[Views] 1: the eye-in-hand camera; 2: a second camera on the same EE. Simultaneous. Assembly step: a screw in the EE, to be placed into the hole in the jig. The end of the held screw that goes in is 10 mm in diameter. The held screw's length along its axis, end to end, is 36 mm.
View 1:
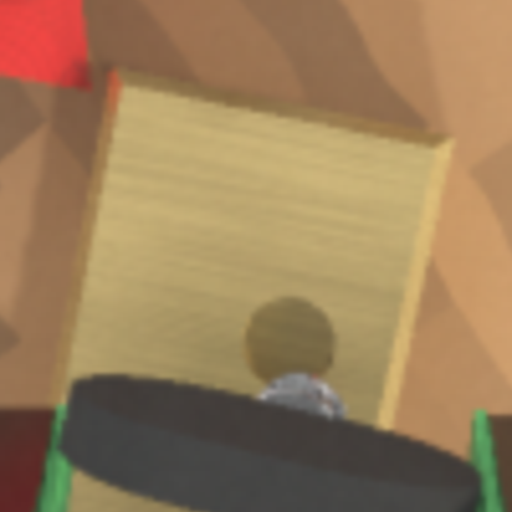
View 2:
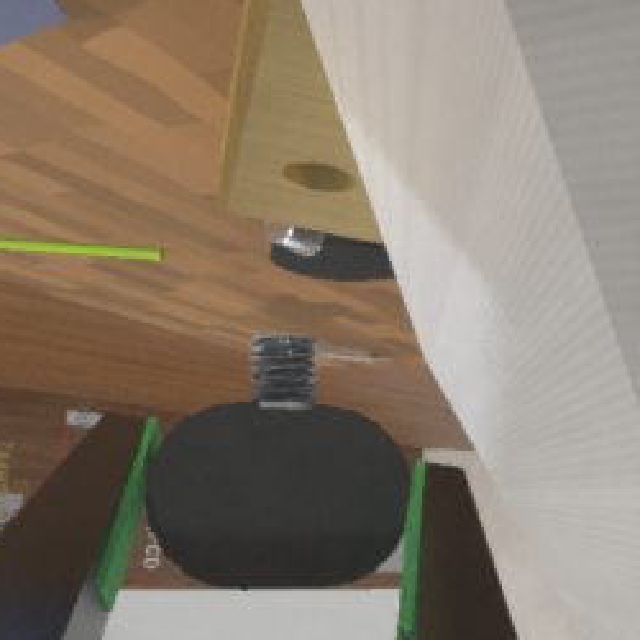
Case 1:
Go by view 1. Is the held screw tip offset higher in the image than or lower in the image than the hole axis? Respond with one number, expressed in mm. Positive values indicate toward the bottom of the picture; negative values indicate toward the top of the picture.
4.9
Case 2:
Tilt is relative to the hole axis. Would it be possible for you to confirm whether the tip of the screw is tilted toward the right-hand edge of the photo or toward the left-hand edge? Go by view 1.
It is tilted toward the right-hand edge.
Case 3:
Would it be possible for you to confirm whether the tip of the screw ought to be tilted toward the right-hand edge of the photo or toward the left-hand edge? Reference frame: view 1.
It ought to be tilted toward the left-hand edge.
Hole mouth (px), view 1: (288, 343)
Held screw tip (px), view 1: (300, 421)
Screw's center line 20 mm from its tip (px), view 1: (274, 454)
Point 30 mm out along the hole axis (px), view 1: (276, 379)
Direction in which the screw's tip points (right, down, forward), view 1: [0.15, -0.08, 0.99]
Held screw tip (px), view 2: (284, 337)
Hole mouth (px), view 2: (319, 177)
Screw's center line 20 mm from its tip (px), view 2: (283, 475)
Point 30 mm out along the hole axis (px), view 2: (299, 375)
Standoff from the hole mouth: 25.4 mm
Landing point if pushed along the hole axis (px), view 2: (302, 162)
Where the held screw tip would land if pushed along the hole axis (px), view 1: (307, 385)
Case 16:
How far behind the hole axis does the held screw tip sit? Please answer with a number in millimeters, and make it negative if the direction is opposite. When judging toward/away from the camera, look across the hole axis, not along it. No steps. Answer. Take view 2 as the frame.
-4.7
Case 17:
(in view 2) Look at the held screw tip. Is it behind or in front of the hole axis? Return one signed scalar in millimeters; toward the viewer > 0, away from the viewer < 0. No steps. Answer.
4.7
